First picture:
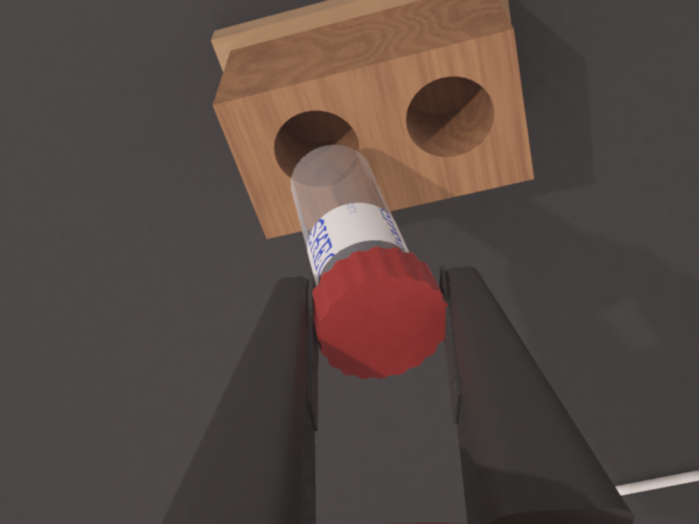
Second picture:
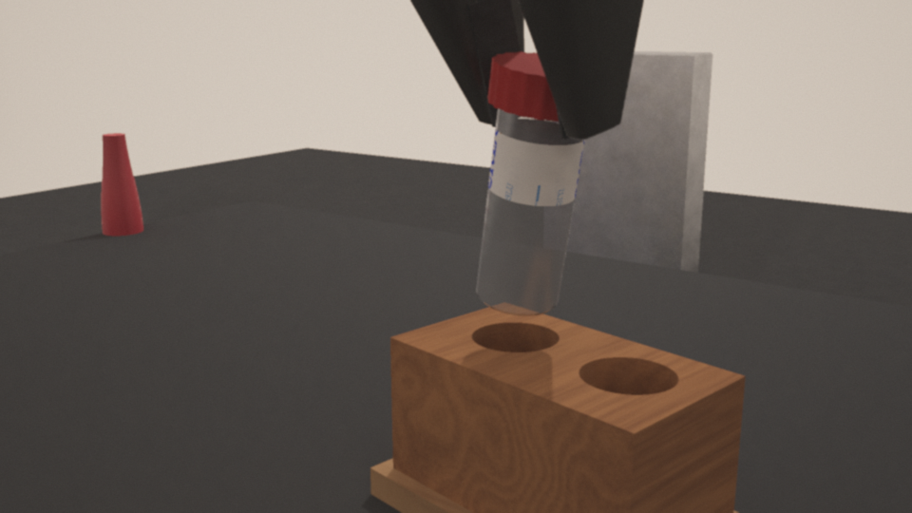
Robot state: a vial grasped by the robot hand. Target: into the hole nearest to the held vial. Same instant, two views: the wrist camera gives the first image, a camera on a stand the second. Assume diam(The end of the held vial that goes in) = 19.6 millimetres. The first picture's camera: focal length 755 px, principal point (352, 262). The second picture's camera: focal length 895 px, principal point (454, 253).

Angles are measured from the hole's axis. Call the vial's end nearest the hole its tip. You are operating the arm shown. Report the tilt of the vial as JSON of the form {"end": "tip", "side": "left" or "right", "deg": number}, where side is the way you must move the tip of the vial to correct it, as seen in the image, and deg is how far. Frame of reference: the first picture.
{"end": "tip", "side": "right", "deg": 11}
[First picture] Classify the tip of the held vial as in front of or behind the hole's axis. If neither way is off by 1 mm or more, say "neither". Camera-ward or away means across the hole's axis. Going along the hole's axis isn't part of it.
behind
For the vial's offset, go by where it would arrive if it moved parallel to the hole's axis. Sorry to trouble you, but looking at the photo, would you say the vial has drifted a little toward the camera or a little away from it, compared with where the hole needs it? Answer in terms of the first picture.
away
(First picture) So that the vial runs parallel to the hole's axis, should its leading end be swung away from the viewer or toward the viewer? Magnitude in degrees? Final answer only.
toward, 1 degree
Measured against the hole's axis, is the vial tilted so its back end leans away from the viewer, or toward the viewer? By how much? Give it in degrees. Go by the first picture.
toward, 1 degree
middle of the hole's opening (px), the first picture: (316, 149)
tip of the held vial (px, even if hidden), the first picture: (330, 179)
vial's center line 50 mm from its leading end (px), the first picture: (377, 310)
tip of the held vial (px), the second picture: (516, 298)
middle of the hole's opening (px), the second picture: (515, 336)
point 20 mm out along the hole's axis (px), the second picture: (516, 257)
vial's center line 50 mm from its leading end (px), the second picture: (545, 91)
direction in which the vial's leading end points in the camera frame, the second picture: [-0.10, 0.91, 0.40]
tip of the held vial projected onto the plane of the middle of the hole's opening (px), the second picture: (515, 342)
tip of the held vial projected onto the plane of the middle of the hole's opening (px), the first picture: (331, 157)
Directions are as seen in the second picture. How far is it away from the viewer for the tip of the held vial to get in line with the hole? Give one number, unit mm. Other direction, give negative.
4.1
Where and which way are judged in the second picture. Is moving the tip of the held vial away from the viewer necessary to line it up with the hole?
yes
